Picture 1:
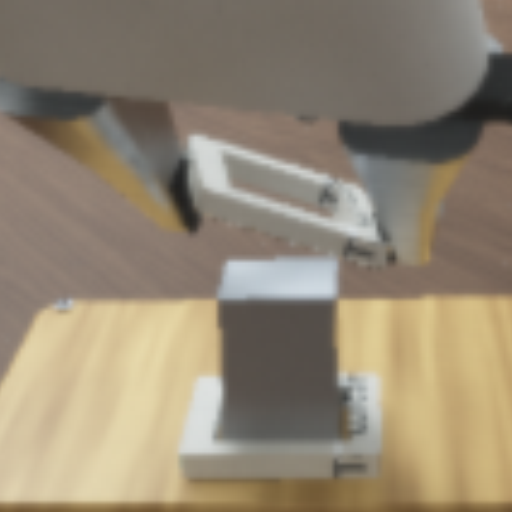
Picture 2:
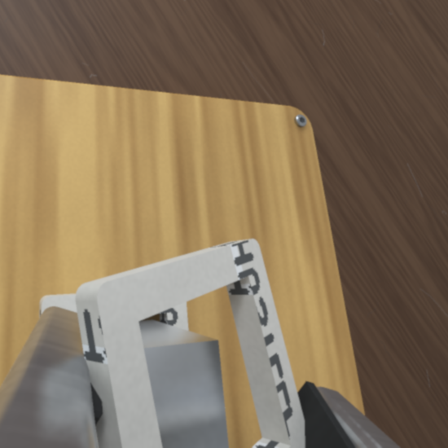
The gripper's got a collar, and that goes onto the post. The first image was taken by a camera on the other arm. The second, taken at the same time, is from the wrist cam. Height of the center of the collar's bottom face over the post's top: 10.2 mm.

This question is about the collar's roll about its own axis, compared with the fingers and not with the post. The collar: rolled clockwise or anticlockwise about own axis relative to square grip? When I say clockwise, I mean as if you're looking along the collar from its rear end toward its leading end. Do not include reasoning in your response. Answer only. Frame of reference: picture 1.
Anticlockwise
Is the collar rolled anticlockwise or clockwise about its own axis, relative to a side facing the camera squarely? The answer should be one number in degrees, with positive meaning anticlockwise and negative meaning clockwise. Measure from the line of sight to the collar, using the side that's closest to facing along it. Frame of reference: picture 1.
+12.6
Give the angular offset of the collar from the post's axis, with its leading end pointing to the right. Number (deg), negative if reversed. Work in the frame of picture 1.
-21.8
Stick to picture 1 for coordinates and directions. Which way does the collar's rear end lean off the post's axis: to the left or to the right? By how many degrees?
21.8 degrees right
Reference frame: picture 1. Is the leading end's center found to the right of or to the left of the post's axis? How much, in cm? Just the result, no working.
0.03 cm right
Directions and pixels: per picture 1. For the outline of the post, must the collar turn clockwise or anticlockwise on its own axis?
Clockwise
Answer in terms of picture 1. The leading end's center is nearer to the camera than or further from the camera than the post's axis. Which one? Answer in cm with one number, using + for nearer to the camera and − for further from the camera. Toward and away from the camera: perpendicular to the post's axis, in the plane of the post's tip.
-0.68
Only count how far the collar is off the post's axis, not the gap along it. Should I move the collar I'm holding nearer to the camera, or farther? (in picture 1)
I should move it nearer.
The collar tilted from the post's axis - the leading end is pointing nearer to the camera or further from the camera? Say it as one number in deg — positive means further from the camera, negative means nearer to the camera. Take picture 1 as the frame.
-1.1
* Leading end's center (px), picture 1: (278, 211)
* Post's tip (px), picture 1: (279, 278)
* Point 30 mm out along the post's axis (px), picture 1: (273, 113)
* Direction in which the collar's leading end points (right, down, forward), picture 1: [-0.34, 0.93, 0.18]
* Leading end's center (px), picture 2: (195, 384)
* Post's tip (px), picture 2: (169, 415)
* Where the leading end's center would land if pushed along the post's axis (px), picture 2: (165, 368)
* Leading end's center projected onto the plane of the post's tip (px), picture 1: (280, 265)
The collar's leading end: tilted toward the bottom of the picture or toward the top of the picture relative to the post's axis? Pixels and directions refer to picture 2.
Down
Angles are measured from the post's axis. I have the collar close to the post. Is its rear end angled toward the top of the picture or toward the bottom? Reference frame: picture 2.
Top
